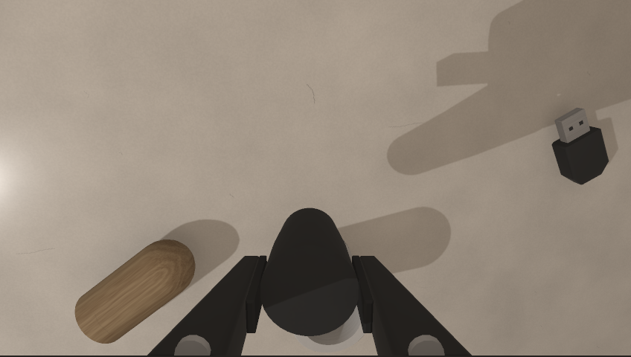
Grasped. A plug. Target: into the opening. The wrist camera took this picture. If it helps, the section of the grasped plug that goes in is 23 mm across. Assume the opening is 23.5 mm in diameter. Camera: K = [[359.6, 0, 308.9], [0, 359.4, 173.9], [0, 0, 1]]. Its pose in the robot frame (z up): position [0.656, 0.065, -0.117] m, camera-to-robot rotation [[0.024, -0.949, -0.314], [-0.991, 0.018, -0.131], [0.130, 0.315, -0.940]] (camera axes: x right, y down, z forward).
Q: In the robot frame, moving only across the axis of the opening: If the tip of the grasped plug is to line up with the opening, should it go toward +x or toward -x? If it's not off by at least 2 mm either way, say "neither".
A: -x
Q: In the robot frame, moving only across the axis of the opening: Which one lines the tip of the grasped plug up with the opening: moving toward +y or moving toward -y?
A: -y
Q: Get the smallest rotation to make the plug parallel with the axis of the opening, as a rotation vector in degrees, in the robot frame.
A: [8, -7, 0]
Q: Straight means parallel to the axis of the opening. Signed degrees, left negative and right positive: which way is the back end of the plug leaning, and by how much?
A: -6°
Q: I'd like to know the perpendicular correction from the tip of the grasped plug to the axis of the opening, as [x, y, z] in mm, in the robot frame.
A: [-39.6, -10.3, 0.0]
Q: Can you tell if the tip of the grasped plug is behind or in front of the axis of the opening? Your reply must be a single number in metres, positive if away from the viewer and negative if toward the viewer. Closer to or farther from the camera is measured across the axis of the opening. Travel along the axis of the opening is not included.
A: -0.0409
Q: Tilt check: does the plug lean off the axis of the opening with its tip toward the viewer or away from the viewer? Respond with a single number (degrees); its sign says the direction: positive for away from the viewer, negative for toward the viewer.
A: 8
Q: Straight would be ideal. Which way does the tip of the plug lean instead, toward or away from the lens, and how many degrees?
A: Away from the lens, 8°
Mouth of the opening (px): [332, 321]
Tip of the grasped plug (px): [309, 234]
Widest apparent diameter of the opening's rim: 60 px
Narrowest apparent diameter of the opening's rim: 47 px
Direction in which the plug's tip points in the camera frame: [0.00, -0.20, 0.98]
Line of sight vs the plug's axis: 21°
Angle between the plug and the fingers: 0°
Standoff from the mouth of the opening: 0.0018 m
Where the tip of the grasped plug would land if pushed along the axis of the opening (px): [308, 231]
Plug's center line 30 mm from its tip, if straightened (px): [323, 286]
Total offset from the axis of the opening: 0.0409 m
